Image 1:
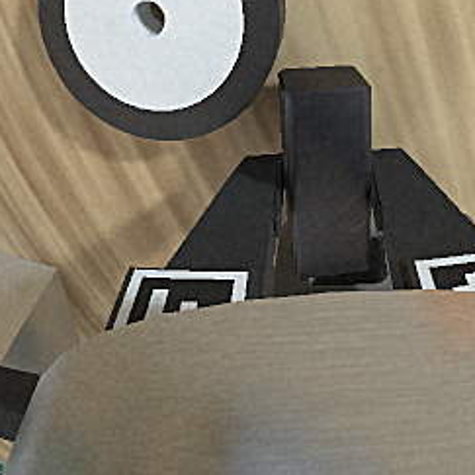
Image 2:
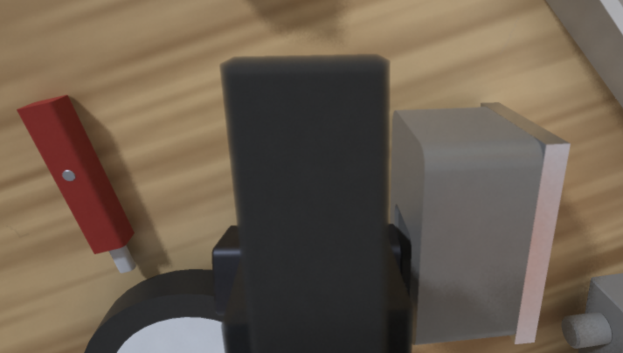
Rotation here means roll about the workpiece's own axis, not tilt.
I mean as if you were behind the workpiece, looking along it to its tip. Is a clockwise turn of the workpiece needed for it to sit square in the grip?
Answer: yes
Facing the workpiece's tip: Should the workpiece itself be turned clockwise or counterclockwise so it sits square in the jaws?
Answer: counterclockwise
